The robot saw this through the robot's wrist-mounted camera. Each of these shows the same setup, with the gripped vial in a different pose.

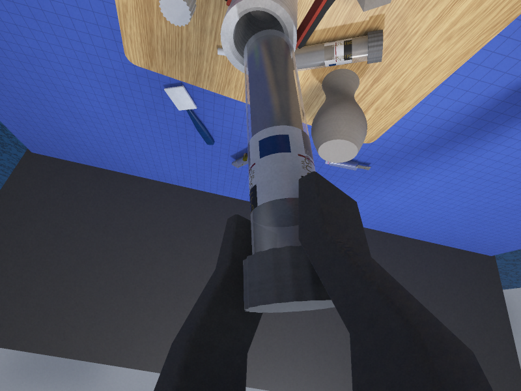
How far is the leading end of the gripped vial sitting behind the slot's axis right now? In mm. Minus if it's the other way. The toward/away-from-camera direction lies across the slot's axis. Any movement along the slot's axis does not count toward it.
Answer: 2
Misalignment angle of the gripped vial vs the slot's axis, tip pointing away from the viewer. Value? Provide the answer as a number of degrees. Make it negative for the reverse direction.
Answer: -5.8
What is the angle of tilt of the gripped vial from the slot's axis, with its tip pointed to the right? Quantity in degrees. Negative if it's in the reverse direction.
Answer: -9.2
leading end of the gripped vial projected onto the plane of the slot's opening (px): (269, 49)
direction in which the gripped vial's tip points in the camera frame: [-0.06, -0.88, 0.46]

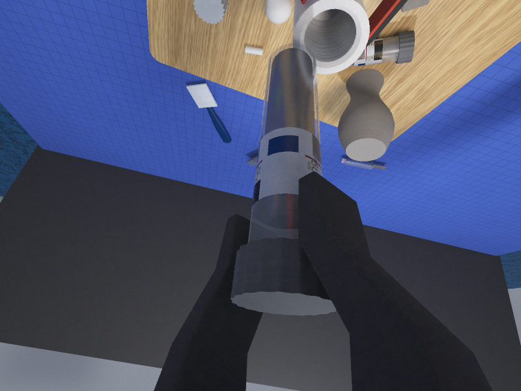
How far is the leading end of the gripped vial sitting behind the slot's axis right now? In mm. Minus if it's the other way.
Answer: 5
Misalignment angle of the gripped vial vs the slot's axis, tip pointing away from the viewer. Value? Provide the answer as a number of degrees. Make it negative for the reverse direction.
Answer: -2.1
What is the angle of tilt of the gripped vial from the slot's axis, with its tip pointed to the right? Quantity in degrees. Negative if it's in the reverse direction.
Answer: 0.0
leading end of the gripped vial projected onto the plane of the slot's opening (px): (292, 56)
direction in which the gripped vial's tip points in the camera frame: [0.08, -0.84, 0.54]

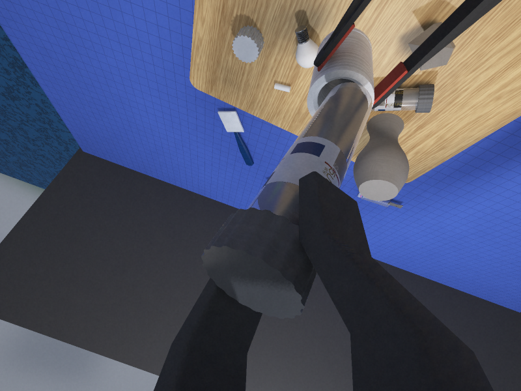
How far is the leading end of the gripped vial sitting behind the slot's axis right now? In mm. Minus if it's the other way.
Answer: -3
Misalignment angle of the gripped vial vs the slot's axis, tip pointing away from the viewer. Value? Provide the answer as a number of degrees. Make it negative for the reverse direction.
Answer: 8.5
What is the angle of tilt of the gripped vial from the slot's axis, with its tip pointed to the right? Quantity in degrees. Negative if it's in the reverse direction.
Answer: 11.7
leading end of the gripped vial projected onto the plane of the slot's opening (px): (349, 95)
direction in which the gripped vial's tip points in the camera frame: [0.44, -0.63, 0.64]

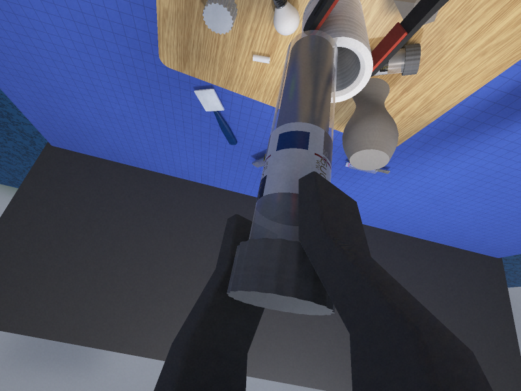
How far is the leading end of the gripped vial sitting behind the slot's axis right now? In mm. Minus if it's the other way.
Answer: -13
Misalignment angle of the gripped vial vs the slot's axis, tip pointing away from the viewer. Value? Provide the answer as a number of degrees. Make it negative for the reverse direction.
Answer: -3.3
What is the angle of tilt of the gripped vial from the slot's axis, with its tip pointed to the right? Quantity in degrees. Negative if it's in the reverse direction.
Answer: 4.4
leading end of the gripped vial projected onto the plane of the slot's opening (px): (312, 50)
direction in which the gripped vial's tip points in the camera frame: [0.17, -0.86, 0.48]

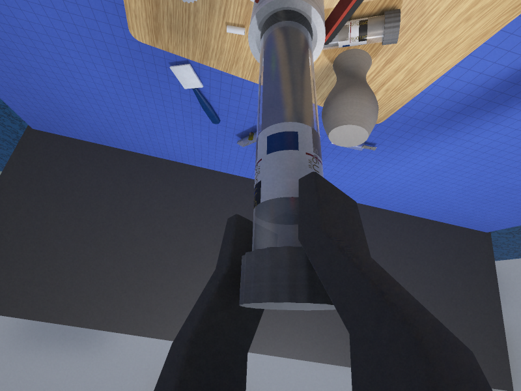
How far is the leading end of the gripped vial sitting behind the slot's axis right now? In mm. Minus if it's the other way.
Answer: 0
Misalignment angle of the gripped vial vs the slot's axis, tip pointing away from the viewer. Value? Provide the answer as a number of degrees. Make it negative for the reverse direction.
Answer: -3.2
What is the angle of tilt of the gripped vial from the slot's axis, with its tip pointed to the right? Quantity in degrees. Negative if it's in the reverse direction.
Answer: -3.5
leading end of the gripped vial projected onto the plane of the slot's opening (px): (286, 40)
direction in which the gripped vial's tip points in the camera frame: [0.03, -0.90, 0.44]

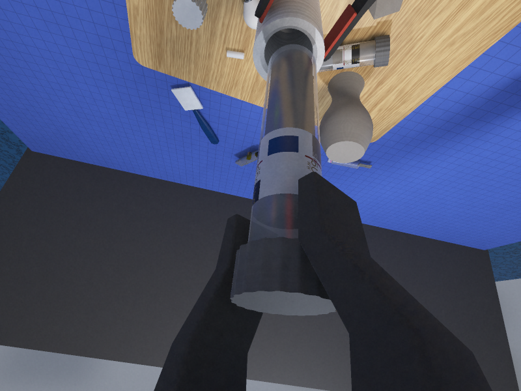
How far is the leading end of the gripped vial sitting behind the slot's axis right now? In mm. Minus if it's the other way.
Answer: 2
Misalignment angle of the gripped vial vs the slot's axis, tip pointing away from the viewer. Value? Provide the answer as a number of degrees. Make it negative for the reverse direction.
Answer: -0.8
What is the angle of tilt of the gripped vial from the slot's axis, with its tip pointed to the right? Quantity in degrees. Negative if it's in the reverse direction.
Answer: 0.7
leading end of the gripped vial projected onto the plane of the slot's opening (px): (292, 60)
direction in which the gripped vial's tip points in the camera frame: [0.08, -0.84, 0.54]

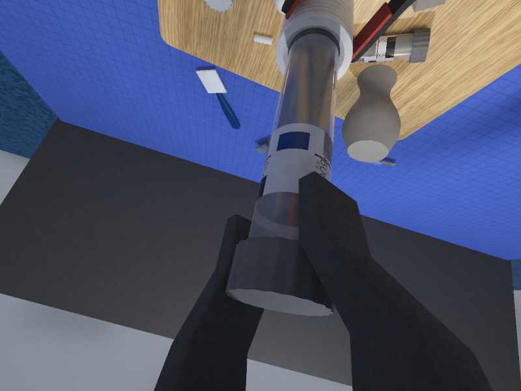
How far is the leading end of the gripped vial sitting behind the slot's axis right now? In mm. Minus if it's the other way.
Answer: 0
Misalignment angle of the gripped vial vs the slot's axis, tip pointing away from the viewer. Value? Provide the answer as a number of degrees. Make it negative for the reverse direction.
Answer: 0.0
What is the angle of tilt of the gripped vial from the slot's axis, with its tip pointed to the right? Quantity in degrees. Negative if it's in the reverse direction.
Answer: 0.0
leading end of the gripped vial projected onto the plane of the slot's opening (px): (313, 57)
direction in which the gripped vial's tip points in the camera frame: [0.18, -0.85, 0.49]

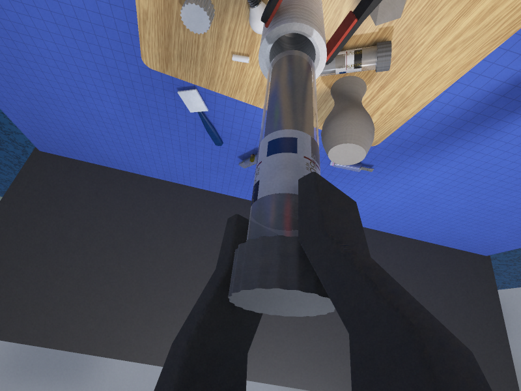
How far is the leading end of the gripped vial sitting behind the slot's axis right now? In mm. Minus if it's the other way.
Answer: 0
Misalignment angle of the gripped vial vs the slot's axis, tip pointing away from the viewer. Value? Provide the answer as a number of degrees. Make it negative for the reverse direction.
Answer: 0.0
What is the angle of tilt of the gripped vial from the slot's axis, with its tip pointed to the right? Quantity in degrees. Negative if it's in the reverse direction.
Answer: 0.0
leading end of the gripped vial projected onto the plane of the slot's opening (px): (292, 59)
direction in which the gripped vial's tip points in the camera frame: [0.09, -0.82, 0.57]
